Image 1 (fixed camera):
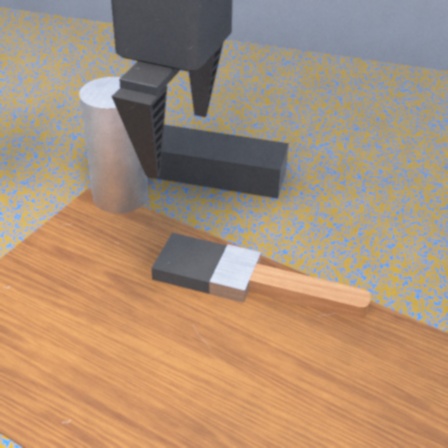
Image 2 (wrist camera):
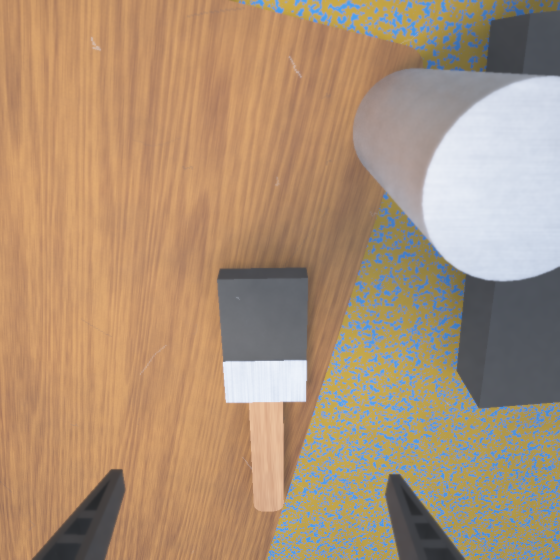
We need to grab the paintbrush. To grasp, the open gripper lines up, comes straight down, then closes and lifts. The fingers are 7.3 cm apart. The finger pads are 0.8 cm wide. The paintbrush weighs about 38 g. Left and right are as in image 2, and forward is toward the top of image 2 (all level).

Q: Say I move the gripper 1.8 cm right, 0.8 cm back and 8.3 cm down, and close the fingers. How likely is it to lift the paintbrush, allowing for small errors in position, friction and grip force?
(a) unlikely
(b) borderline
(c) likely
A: a
